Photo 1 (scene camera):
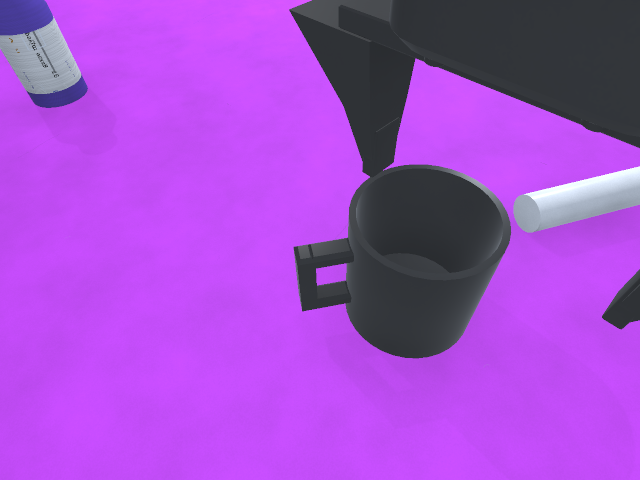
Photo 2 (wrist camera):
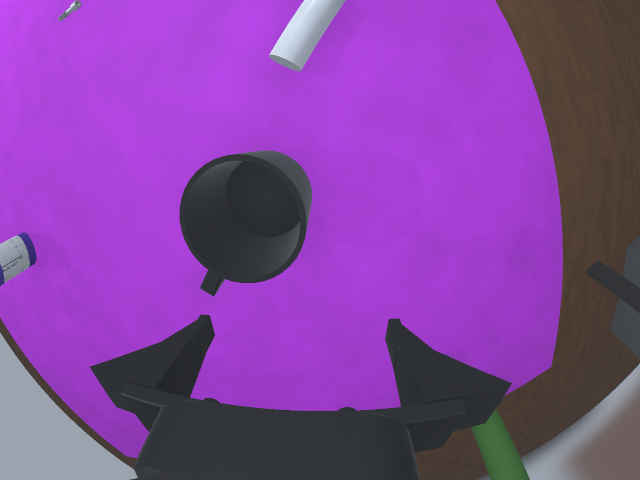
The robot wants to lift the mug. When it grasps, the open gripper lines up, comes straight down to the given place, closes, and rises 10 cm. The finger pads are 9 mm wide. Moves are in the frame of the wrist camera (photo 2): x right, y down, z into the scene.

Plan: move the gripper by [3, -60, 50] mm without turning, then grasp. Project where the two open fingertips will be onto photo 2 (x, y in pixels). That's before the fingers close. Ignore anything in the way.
[245, 207] and [373, 207]

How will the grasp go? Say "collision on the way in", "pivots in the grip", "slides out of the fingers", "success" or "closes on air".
success
